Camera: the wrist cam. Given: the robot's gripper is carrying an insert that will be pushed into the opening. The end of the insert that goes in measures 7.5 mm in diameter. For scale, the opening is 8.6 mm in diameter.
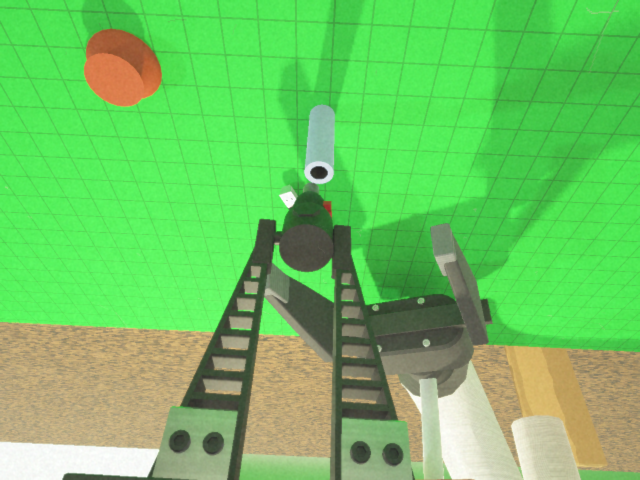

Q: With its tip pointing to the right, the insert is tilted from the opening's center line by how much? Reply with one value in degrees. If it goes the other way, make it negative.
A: 0.1
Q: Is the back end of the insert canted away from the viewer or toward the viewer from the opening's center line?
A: Toward
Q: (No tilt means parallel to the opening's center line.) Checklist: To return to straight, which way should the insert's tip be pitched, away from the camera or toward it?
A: The tip should be pitched 21.7° toward the camera.
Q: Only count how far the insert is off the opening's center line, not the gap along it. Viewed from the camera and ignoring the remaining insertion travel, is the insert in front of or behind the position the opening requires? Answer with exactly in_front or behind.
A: behind
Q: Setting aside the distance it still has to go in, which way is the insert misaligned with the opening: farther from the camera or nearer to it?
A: Farther
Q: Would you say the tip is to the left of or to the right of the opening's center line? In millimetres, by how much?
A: Left, 3 mm
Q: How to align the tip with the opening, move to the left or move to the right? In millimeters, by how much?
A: Right, 3 mm
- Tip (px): (311, 189)
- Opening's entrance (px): (319, 172)
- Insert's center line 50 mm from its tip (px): (306, 240)
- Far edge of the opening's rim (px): (318, 179)
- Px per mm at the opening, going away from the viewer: 1.6
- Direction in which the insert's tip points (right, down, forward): [0.01, -0.47, 0.88]
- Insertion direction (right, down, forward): [0.04, -0.76, 0.65]
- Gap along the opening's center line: 10 mm
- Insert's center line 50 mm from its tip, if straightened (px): (304, 278)
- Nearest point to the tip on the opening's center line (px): (318, 186)
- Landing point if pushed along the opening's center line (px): (312, 175)
